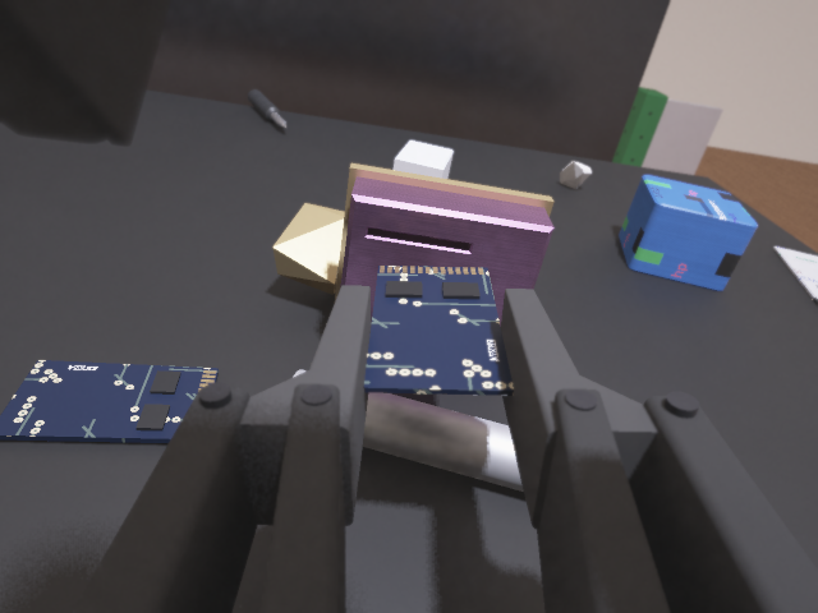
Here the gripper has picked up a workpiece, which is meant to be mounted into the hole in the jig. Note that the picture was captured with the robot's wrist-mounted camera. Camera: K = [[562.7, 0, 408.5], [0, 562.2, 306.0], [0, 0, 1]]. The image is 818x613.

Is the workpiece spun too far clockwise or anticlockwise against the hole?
anticlockwise

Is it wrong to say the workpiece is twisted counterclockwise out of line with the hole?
No

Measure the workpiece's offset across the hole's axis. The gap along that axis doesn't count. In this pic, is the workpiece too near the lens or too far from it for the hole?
Too far

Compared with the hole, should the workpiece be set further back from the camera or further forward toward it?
Further forward

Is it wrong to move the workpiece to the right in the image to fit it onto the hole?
Yes

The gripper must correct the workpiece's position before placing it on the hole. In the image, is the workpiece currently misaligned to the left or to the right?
To the right

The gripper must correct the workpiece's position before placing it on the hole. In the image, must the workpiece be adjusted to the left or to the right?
To the left
